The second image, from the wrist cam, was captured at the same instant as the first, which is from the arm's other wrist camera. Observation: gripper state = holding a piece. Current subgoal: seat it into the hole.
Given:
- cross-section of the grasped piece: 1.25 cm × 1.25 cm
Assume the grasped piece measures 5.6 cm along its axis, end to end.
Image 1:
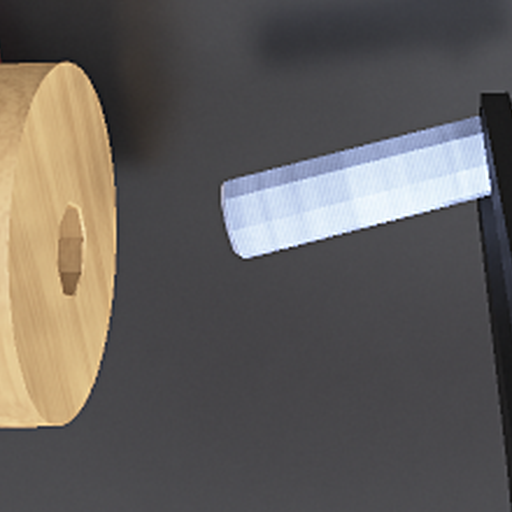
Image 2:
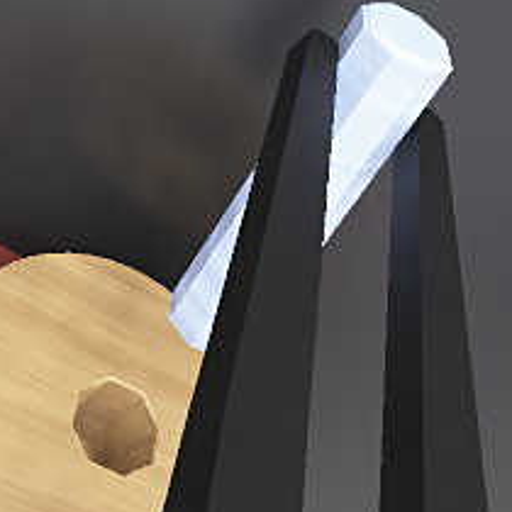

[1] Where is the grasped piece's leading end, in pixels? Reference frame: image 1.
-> (230, 221)

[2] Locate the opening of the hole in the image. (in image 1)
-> (72, 249)

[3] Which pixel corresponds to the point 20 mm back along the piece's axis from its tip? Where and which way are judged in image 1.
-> (346, 191)

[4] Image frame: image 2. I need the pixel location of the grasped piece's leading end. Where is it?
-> (207, 323)

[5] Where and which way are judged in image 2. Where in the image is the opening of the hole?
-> (117, 425)

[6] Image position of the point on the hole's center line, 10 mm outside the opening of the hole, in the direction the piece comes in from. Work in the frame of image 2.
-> (153, 397)

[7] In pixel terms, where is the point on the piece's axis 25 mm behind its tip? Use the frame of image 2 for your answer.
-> (290, 205)

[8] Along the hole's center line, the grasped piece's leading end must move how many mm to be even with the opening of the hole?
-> 25.6 mm

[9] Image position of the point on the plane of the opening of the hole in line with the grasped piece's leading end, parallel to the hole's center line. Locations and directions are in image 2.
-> (112, 399)

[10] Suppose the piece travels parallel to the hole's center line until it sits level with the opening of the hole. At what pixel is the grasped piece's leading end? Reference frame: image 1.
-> (76, 225)

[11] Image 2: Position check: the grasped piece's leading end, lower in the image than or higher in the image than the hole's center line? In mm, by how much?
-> 3.7 mm higher

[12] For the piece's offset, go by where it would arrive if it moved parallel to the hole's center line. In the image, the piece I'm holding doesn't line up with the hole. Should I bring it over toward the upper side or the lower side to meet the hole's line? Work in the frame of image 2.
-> lower

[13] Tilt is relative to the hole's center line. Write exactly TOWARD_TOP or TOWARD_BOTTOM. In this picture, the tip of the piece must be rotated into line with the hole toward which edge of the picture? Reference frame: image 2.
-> TOWARD_TOP

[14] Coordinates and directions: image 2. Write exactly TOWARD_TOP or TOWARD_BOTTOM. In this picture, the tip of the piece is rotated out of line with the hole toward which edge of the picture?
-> TOWARD_BOTTOM

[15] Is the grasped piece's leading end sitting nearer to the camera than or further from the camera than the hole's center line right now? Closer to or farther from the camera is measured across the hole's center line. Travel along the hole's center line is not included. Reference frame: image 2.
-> Further

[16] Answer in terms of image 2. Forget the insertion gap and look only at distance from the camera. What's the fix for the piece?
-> Move it toward the camera.
